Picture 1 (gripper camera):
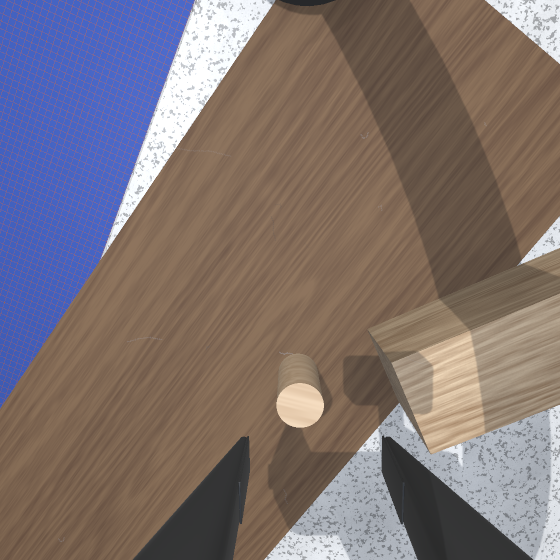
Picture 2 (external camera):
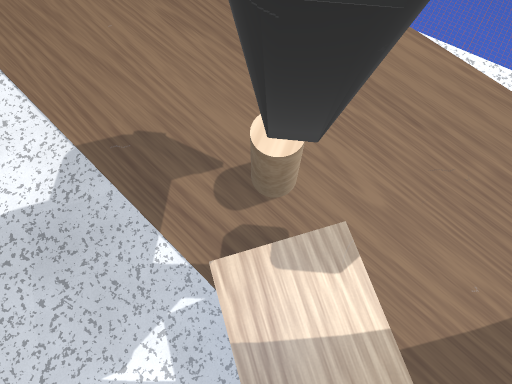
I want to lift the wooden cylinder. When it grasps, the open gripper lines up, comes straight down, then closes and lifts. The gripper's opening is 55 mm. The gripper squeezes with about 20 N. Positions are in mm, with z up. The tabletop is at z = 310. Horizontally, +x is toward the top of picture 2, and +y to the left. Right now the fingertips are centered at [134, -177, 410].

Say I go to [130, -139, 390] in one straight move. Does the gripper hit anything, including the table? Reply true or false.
false
